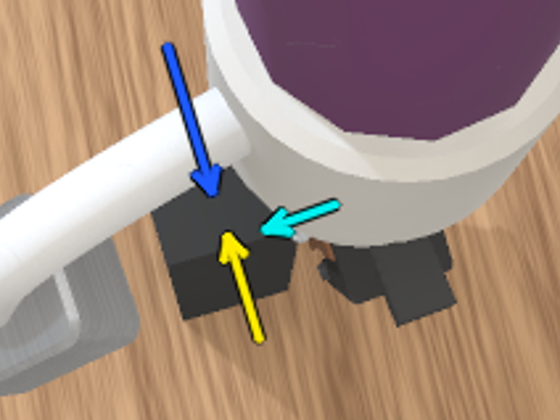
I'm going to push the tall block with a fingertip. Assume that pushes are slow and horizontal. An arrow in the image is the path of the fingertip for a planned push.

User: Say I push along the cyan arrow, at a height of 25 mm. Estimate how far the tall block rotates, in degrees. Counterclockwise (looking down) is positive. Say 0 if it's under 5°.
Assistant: 0
